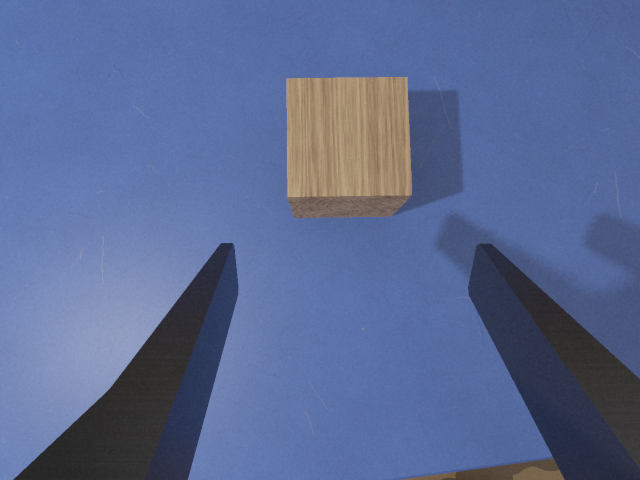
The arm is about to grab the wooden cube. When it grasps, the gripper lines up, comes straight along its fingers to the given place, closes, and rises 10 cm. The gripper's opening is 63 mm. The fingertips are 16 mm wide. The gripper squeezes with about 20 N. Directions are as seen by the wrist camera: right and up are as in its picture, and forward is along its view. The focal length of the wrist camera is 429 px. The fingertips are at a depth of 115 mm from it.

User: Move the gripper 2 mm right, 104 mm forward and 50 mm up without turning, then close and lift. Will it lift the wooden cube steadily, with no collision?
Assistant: Yes.

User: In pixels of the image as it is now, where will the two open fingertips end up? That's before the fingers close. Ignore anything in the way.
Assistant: (280, 155) and (404, 155)

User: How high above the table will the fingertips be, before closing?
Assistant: 32 mm

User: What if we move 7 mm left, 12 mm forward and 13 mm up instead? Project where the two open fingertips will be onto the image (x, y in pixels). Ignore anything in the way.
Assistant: (220, 221) and (434, 222)

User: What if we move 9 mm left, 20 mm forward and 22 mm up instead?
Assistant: (220, 192) and (421, 193)

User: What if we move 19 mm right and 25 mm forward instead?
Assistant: (308, 262) and (501, 262)
